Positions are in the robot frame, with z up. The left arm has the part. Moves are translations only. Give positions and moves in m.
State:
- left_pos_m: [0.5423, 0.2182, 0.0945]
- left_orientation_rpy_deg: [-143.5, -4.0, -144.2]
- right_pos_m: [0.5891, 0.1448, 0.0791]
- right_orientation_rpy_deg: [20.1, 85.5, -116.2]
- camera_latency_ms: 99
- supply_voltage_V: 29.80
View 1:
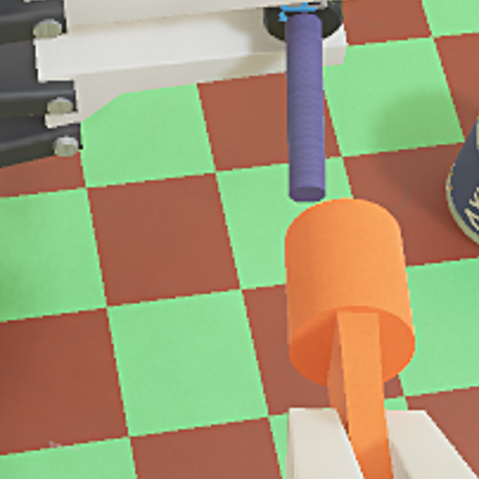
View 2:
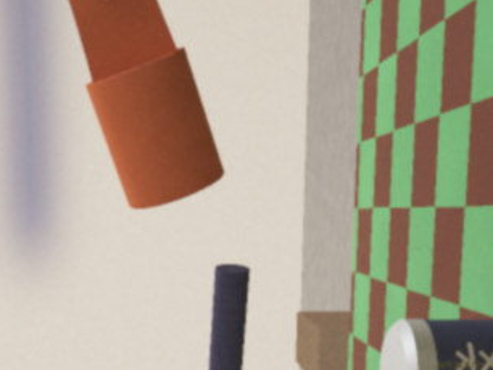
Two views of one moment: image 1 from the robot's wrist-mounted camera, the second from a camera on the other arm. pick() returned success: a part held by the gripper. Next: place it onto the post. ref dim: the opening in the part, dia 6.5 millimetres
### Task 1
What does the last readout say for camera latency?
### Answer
99 ms
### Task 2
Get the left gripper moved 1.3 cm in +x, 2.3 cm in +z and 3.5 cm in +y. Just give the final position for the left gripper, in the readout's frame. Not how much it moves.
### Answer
[0.5553, 0.2532, 0.1175]
